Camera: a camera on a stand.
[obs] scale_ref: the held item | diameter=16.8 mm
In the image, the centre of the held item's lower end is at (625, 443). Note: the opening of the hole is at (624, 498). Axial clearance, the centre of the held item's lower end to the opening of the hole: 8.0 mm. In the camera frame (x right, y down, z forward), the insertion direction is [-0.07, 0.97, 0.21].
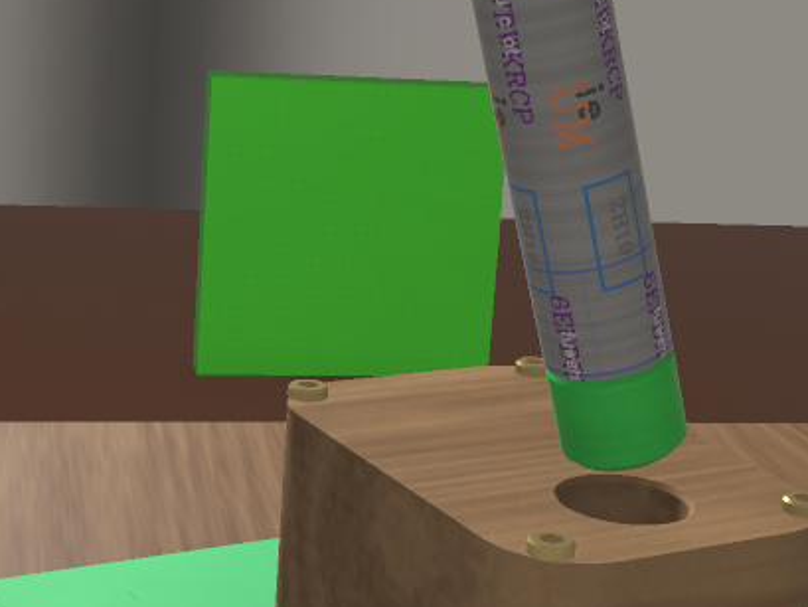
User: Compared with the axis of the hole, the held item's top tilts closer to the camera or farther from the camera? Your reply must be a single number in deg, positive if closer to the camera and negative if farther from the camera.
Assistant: 10.0
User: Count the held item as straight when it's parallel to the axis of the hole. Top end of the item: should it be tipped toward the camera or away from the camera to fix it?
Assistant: away
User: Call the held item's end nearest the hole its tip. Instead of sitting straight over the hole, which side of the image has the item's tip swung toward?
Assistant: Right
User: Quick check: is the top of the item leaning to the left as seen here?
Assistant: Yes.
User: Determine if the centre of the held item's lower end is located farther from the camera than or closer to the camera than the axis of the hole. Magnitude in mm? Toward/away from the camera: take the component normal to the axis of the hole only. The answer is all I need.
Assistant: closer, 1.0 mm
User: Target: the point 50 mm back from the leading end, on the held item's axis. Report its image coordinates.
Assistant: (557, 85)
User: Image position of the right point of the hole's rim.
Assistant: (689, 506)
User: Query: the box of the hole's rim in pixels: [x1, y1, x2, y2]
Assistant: [559, 475, 689, 522]
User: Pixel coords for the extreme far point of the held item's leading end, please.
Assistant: (625, 417)
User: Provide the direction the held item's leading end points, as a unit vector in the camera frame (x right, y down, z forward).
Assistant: [0.20, 0.92, 0.34]
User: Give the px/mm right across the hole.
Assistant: 7.5
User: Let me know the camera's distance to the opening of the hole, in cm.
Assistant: 25.6 cm
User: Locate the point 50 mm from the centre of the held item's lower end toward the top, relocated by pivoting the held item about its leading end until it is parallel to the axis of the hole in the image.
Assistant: (663, 68)
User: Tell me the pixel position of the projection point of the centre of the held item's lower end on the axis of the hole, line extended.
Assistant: (630, 441)
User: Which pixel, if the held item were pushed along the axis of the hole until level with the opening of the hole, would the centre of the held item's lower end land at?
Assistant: (619, 500)
